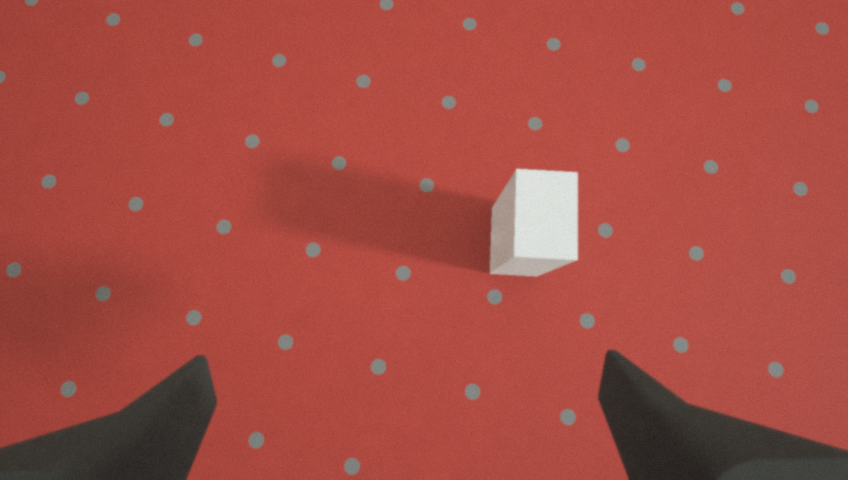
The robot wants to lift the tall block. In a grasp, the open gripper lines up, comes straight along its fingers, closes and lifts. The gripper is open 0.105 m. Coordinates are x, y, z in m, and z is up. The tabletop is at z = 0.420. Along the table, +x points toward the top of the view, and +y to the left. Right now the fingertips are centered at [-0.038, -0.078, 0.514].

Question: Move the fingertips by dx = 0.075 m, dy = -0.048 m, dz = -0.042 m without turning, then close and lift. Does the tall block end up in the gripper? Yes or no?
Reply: Yes

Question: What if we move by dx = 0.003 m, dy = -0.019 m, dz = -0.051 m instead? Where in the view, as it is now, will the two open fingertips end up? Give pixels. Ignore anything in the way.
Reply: [319, 354] and [601, 350]

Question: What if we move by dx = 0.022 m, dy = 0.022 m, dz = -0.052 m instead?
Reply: [215, 303] and [492, 300]

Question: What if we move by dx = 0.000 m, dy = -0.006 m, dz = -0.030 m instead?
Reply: [268, 369] and [588, 364]

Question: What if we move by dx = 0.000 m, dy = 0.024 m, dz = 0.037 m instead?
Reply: [13, 399] and [547, 392]

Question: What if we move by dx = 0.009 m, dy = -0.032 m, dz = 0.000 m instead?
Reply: [334, 345] and [717, 340]

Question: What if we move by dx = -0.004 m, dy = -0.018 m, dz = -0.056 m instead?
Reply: [319, 373] and [595, 369]
